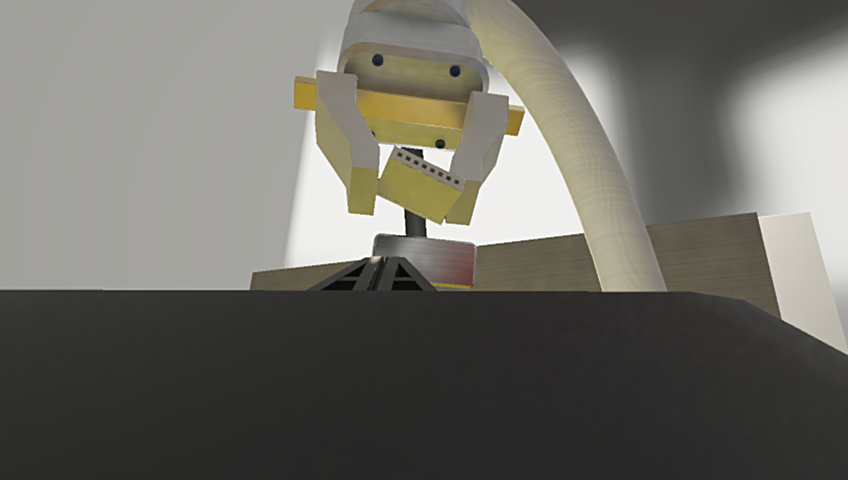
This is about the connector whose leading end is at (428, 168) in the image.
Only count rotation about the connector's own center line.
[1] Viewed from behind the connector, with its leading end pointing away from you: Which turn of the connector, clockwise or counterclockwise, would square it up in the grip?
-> Clockwise
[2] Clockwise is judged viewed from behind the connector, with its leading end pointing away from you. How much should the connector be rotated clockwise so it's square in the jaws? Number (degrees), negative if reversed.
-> 18
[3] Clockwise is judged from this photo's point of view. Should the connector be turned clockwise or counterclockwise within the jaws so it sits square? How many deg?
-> Counterclockwise, 18°
